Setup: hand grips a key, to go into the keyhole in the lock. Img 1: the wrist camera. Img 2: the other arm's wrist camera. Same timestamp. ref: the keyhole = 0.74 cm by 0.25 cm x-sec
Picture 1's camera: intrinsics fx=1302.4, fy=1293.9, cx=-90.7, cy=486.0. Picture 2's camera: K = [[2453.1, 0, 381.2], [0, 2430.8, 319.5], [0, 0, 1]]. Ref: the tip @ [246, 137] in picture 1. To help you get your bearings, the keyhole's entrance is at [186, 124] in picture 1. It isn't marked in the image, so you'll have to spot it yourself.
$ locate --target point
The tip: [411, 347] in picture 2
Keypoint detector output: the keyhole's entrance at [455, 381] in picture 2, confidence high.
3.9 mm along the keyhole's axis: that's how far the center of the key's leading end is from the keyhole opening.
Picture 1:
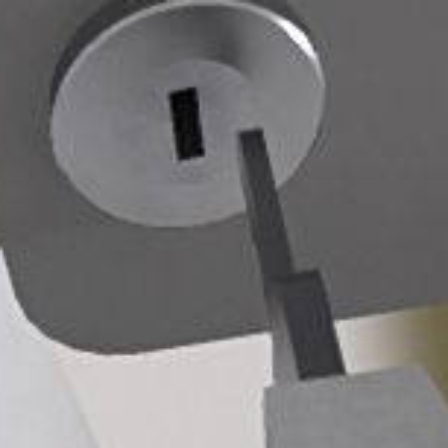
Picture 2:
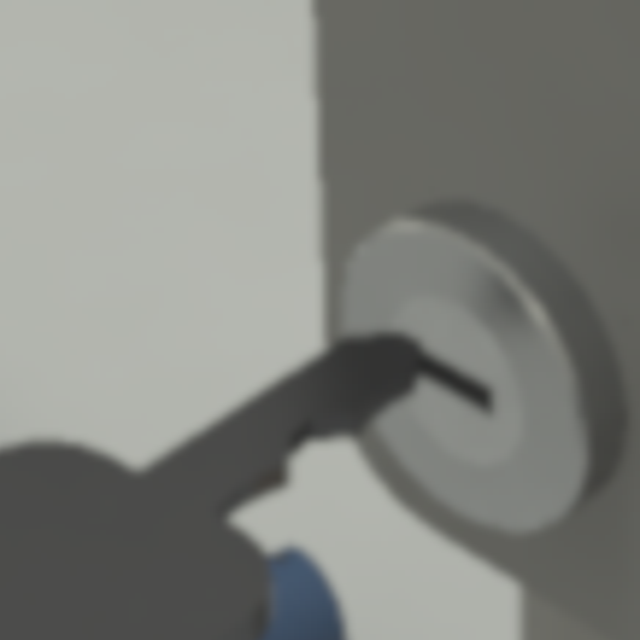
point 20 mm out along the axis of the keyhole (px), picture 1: [212, 274]
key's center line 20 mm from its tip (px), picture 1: [285, 313]
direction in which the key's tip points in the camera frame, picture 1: [0.00, -0.82, 0.57]
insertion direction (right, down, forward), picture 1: [0.04, -0.77, 0.64]
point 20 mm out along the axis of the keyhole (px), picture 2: [237, 507]
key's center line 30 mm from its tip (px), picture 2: [89, 563]
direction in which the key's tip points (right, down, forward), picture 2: [0.64, -0.42, 0.64]
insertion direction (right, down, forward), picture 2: [0.72, -0.40, 0.57]
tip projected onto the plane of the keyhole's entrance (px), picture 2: [453, 324]
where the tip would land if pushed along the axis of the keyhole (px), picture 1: [240, 110]
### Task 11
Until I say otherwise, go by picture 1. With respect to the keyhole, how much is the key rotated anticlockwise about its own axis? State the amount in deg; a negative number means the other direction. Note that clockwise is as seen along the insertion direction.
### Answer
-1
